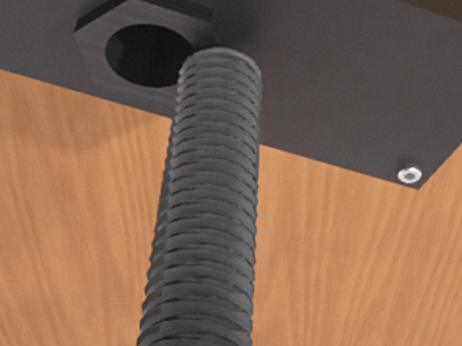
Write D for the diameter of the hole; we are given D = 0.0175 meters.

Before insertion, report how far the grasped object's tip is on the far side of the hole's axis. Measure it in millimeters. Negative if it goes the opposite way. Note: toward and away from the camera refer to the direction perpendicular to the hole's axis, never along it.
0.2
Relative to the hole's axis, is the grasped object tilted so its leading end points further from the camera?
Yes
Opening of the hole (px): [150, 56]
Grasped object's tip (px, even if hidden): [220, 76]
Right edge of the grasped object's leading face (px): [258, 81]
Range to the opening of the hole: 14.9 cm
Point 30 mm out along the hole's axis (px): [121, 192]
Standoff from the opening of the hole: 2.1 mm
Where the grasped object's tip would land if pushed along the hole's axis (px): [221, 68]
